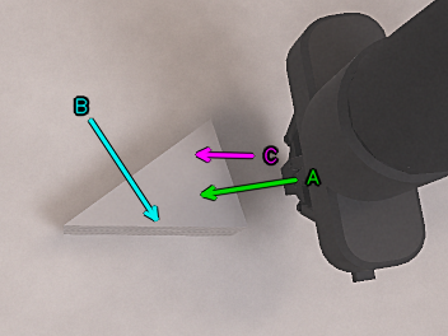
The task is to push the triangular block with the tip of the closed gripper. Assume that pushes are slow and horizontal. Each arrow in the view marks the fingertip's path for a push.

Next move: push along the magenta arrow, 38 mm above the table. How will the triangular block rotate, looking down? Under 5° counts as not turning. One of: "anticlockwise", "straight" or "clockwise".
anticlockwise
